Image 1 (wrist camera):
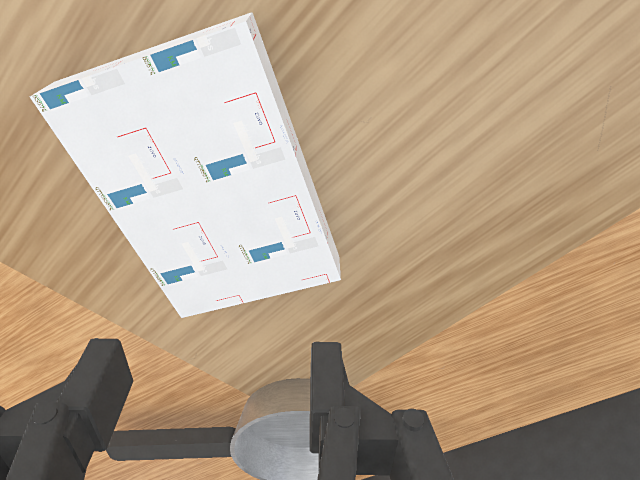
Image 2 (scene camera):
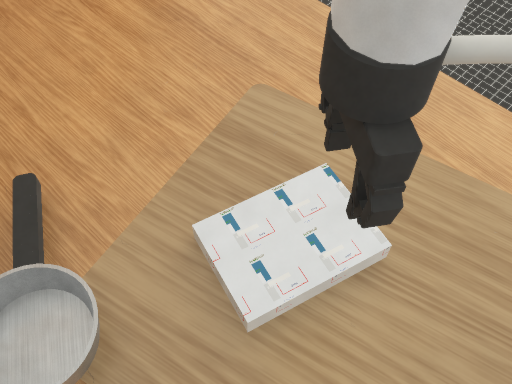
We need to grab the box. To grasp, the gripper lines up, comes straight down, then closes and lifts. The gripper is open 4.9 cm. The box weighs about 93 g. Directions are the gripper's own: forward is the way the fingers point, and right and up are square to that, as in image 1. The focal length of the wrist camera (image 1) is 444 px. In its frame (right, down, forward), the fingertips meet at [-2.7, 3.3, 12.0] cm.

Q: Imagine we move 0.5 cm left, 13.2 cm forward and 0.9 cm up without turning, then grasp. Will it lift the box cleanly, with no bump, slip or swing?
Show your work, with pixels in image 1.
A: Open fingertips: [205, 137] and [303, 140]
Their height above the table: 1.8 cm
Way in: a finger hits the box at [186, 124].
Answer: No
